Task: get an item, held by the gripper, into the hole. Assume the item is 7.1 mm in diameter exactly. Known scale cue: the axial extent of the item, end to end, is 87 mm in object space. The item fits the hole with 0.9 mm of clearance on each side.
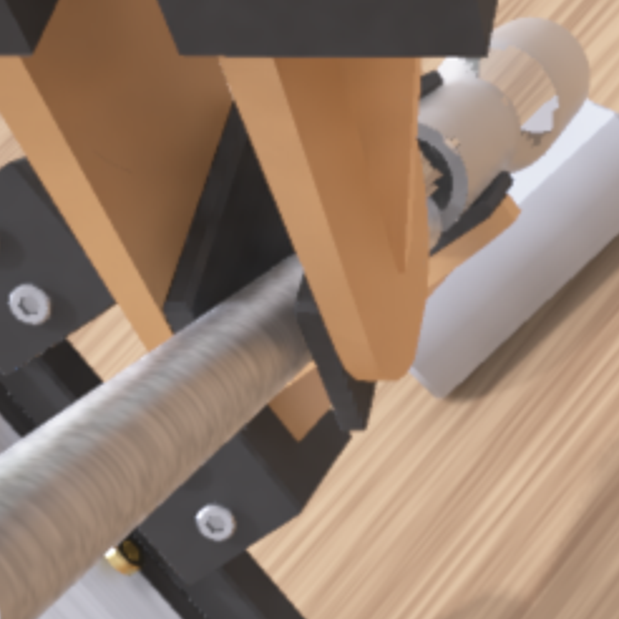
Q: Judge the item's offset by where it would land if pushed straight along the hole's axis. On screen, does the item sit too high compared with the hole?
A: No
